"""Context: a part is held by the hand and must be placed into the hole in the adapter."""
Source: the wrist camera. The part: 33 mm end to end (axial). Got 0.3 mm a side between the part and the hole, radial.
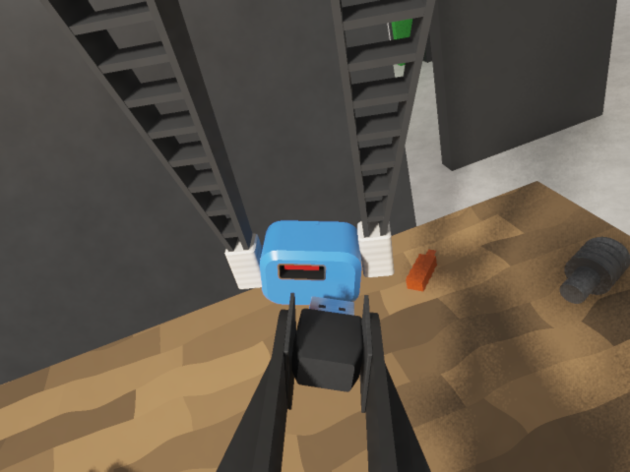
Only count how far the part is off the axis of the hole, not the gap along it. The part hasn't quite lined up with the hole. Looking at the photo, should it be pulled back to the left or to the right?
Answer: It should be pulled back to the left.
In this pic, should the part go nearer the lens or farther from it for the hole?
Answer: Nearer
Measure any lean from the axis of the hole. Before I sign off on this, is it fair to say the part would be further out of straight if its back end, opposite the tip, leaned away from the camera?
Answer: No
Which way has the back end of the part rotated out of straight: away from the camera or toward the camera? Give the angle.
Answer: Toward the camera, 20°
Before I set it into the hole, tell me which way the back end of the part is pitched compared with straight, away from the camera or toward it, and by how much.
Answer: Toward the camera by 20°
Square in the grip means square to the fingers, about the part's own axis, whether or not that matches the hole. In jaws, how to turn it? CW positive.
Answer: -6°
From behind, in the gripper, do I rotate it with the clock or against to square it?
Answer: against
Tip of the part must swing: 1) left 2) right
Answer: 1
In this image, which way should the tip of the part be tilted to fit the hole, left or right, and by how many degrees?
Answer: Left, 3 degrees
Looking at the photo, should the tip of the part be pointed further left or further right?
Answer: It should be pointed further left.
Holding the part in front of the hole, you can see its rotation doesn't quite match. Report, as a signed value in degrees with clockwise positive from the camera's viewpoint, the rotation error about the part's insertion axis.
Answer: +6 degrees
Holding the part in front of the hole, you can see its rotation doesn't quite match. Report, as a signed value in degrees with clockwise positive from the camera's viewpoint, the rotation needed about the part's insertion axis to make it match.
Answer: -6 degrees
